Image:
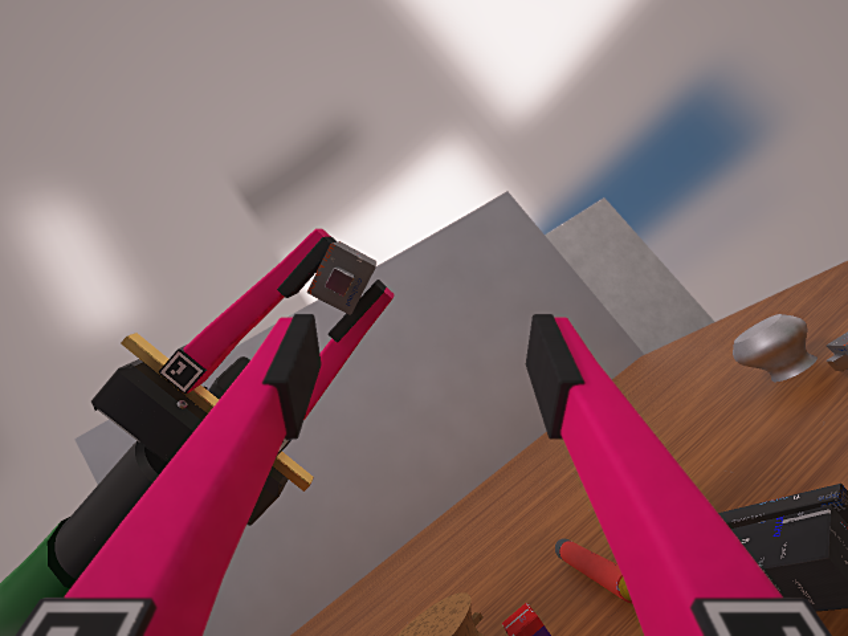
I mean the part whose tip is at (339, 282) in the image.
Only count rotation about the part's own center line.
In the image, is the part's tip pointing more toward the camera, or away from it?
Toward
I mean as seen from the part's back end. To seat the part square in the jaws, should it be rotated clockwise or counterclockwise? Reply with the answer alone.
Counterclockwise
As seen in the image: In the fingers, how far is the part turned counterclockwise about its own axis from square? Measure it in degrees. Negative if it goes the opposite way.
14
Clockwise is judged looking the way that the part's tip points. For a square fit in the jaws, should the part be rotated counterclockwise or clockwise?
Counterclockwise
